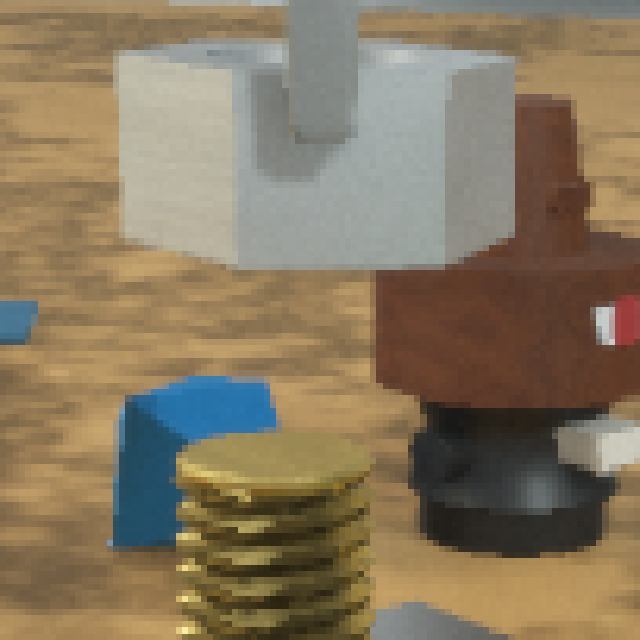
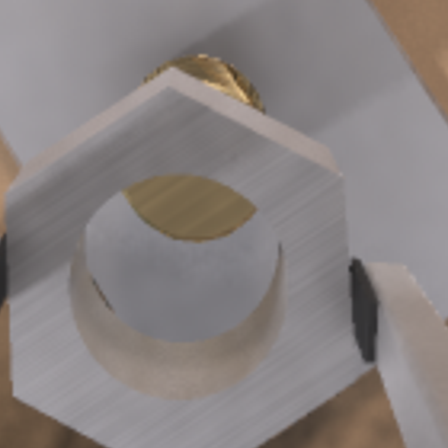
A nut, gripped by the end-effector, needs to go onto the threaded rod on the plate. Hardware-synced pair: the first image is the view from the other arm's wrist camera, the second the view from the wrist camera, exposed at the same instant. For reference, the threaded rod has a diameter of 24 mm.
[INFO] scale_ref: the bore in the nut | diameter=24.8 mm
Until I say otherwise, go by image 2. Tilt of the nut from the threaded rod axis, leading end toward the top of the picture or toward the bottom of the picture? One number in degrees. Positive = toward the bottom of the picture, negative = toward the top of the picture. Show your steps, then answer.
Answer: Leading end at (181, 242)
20 mm back along its center line: (178, 285)
If it were straight, that would be at (178, 285)
The difference has a component of 0.0 px toward the top of the picture
At about 9.12 px/mm, that's 0.0 / 9.12 = 0.0 mm
Its tail end leans asin(0.0 / 20) = 0° that way
So: 0

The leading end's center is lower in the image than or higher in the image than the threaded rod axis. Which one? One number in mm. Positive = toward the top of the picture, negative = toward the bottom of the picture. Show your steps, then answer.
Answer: Leading end at (181, 242), threaded rod at (195, 161)
Gap along the axis ≈ 25.4 mm
Pushed straight on, it lands at (184, 200)
Its miss has a component of 39.4 px toward the bottom of the picture
Scale that way ≈ 6.99 px/mm
Offset = 39.4 / 6.99 = 5.6 mm
So: -5.6
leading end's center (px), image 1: (321, 239)
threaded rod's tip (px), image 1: (275, 453)
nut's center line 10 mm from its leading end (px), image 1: (320, 150)
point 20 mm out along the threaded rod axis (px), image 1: (272, 284)
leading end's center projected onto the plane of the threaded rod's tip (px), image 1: (324, 455)
